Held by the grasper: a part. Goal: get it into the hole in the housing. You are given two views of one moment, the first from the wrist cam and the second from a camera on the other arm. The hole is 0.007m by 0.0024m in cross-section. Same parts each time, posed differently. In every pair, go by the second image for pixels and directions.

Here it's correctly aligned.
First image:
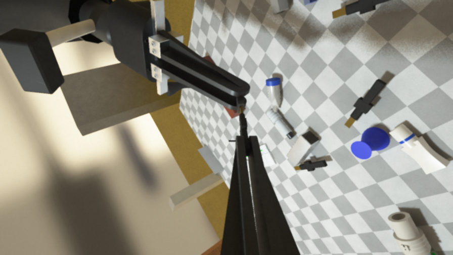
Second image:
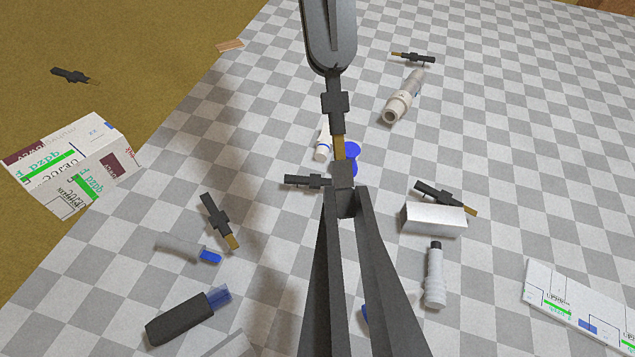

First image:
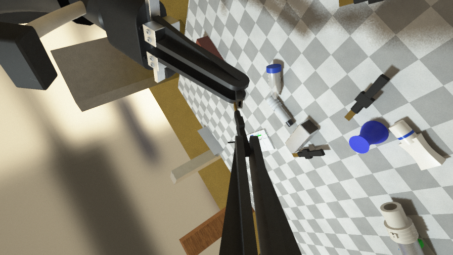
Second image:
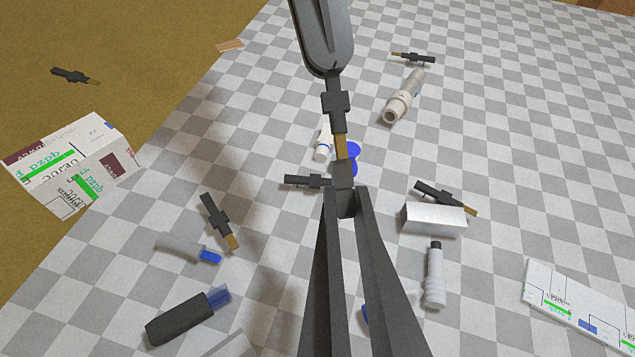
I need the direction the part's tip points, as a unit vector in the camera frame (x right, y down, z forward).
[0.12, 0.99, -0.10]

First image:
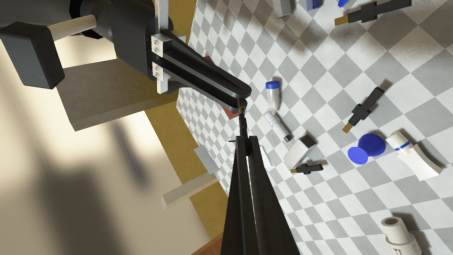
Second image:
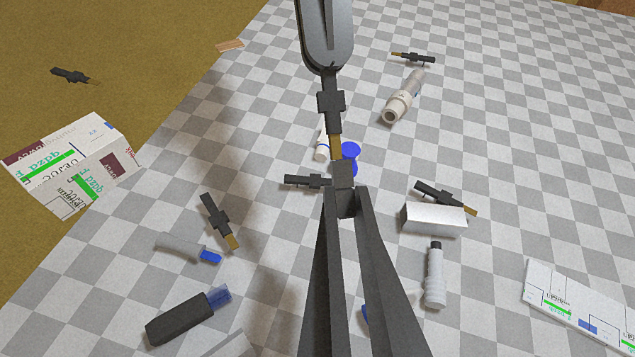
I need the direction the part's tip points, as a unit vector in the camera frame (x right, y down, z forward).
[0.10, 0.99, 0.01]

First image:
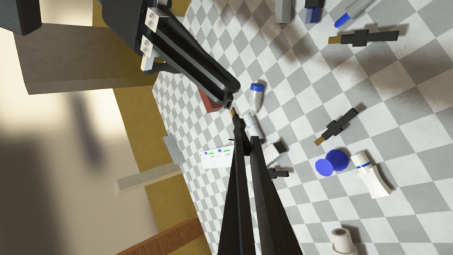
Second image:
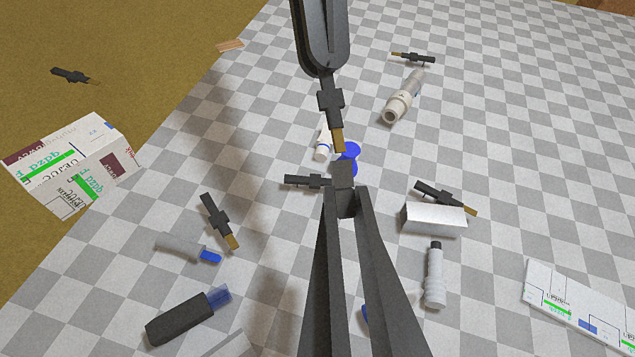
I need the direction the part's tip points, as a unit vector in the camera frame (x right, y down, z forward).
[0.18, 0.98, -0.13]

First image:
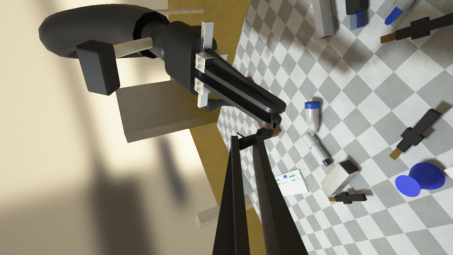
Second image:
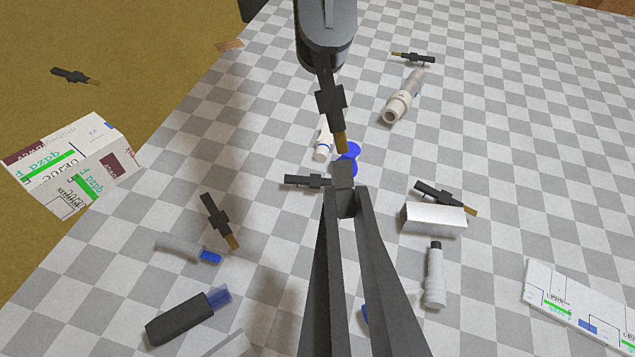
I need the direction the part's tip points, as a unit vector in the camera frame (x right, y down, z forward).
[0.25, 0.81, 0.53]

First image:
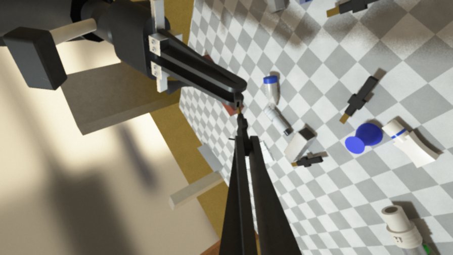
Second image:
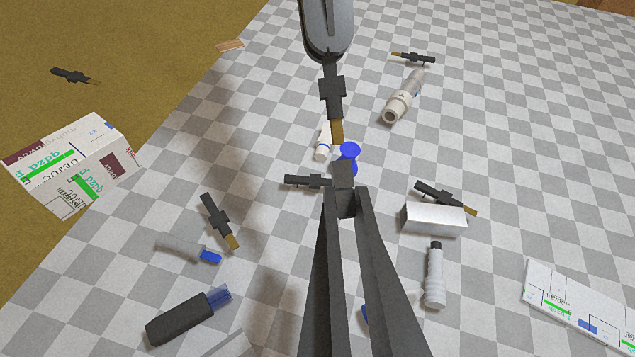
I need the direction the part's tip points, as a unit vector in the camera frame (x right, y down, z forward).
[0.11, 0.99, -0.03]
